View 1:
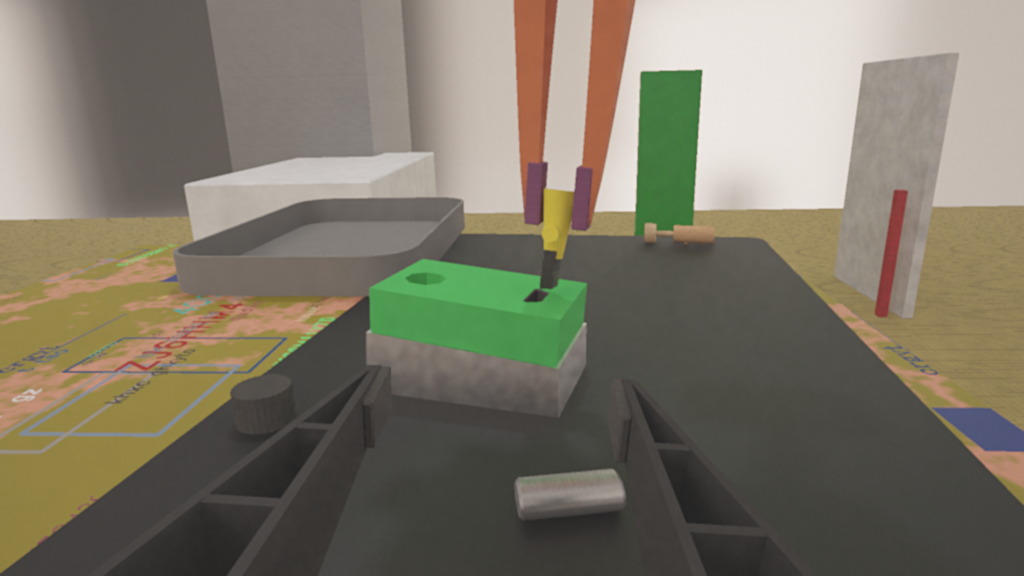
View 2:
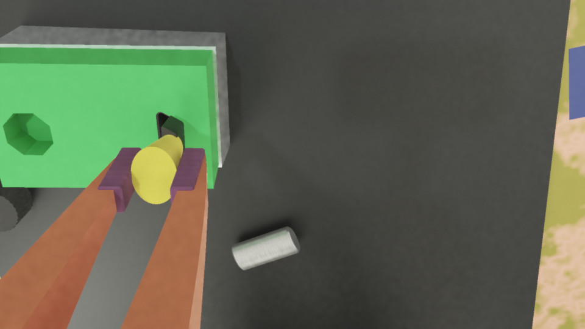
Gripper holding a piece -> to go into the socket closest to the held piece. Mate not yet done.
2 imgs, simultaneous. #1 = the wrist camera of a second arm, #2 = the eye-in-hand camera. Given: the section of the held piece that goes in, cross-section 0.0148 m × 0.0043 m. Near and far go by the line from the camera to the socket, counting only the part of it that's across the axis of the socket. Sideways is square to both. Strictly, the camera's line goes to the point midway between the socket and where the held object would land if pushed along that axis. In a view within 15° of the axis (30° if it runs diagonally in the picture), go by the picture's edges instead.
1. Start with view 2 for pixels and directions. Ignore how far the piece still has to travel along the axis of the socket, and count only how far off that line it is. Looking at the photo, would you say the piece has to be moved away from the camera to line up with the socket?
Yes
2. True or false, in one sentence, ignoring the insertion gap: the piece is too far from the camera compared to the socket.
False, it is not too far from the camera.
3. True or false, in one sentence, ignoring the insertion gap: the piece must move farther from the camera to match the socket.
True, it must move farther from the camera.
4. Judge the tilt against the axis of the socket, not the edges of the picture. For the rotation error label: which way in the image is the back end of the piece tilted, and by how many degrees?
Left, 3°
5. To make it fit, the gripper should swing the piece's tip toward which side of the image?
Left
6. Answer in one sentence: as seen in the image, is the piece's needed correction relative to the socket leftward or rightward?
Its needed correction is leftward.
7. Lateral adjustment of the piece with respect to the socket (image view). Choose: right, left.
Left
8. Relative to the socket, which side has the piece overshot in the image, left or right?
Right
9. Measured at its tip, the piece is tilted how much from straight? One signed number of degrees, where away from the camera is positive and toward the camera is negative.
+8°
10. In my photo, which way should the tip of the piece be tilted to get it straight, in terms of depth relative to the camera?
Toward the camera
